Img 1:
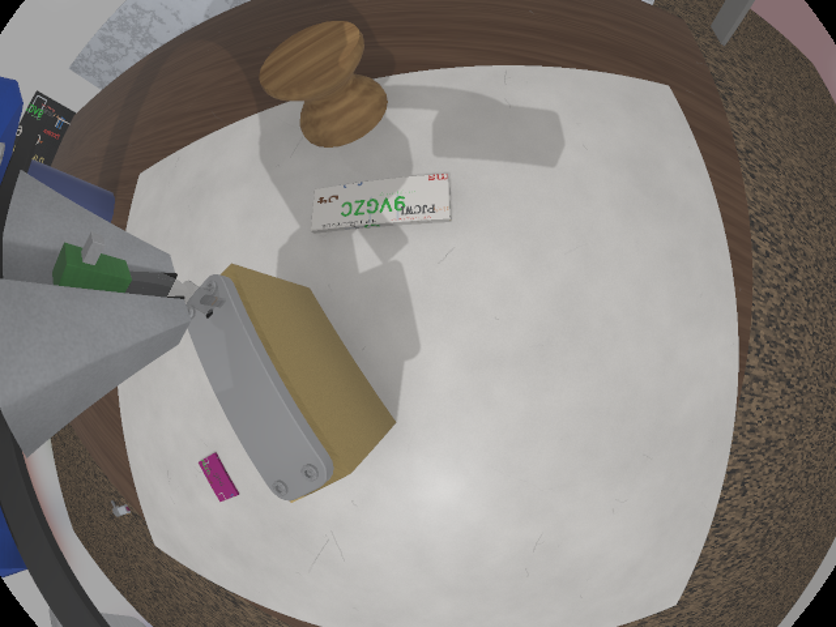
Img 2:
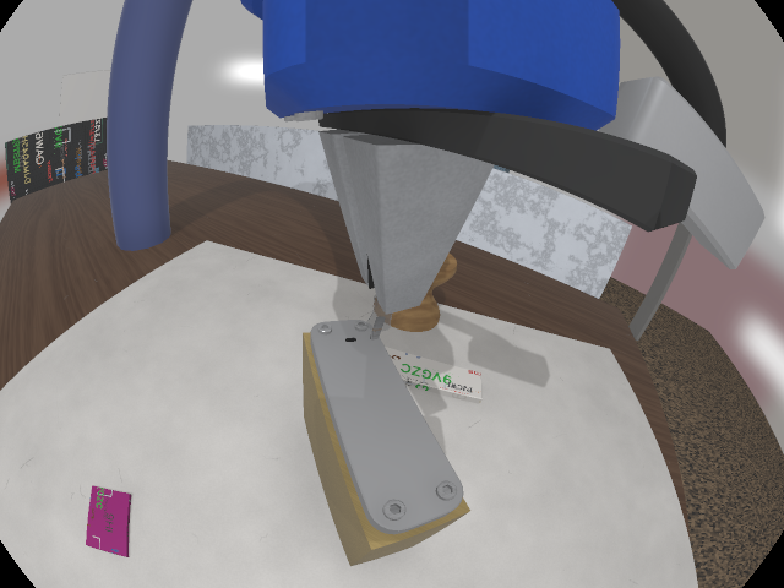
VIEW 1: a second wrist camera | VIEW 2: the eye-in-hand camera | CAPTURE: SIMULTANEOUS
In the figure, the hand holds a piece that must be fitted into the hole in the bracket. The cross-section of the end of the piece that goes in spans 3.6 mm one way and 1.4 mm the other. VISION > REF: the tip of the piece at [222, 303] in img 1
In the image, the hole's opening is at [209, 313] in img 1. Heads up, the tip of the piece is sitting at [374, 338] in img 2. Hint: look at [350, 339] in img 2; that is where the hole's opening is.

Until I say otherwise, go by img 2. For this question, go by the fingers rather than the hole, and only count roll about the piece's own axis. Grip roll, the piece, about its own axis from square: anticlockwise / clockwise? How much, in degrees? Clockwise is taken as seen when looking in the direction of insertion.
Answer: Hard to tell from this view: probably between 2° anticlockwise and 31° anticlockwise. A closer look or another angle would help.
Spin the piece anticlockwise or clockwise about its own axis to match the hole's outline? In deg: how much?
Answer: Can't tell exactly from this view: probably between 21° clockwise and 9° anticlockwise. A closer look or another angle would help.
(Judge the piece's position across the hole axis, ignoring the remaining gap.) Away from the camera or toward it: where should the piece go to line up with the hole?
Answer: Toward it
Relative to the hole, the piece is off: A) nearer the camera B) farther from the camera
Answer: B
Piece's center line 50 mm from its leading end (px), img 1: [86, 274]
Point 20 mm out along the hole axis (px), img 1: [163, 308]
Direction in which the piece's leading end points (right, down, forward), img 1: [0.09, 0.11, 0.99]
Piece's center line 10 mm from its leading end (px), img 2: [381, 317]
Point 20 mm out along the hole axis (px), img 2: [358, 293]
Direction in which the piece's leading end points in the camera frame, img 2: [-0.27, 0.83, 0.48]
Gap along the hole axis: 1 mm
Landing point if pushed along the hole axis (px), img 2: [373, 340]
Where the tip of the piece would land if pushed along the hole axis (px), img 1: [224, 303]
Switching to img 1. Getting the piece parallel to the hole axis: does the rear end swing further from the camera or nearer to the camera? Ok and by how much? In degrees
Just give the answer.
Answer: Further, 4°
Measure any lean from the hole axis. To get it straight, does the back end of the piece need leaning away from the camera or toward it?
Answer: Away from the camera
